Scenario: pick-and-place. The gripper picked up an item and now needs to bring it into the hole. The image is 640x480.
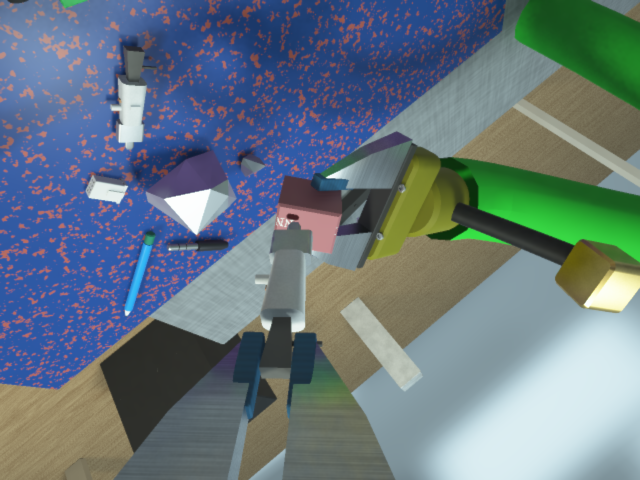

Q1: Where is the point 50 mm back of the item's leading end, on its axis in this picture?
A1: [282, 322]

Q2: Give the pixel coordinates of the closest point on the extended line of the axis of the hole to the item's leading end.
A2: [288, 241]

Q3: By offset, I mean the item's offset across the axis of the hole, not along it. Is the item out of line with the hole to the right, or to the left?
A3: right

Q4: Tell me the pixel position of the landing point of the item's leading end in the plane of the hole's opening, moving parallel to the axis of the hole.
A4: [298, 199]

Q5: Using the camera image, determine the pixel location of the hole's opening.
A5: [292, 217]

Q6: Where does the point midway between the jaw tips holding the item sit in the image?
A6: [280, 338]

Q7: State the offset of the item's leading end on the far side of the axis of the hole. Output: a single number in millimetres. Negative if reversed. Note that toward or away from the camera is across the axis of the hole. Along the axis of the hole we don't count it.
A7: -10.1

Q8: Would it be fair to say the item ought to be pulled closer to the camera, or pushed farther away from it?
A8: pushed

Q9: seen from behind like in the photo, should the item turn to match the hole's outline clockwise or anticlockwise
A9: clockwise

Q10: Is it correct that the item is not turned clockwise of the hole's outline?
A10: Yes

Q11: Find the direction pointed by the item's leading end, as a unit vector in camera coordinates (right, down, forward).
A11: [0.04, -0.71, 0.71]

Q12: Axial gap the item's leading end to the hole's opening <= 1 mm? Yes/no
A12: No

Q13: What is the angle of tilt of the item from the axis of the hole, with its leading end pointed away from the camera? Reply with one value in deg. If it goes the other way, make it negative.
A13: -9

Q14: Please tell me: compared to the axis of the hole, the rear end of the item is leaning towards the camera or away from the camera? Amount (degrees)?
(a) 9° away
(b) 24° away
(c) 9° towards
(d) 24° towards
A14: a

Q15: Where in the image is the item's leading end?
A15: [294, 223]

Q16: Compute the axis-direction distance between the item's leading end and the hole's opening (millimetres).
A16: 20.1 mm

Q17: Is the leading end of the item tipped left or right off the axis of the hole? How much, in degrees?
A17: Left, 2°

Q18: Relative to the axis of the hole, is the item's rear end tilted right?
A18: Yes
